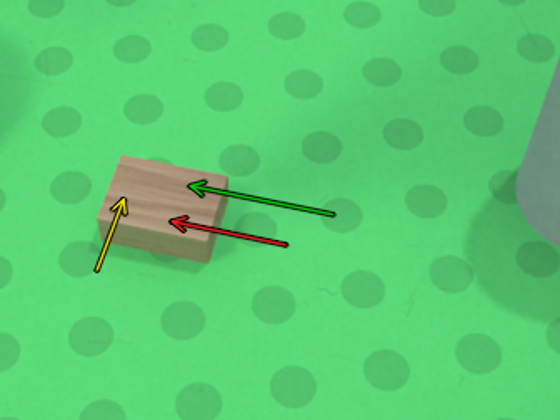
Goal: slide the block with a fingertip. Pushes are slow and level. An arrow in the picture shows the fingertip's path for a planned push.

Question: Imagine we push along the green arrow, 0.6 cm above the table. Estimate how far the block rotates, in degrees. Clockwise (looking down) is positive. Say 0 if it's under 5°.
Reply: -22

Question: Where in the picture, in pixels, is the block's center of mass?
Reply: (164, 208)

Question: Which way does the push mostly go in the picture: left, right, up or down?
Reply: left
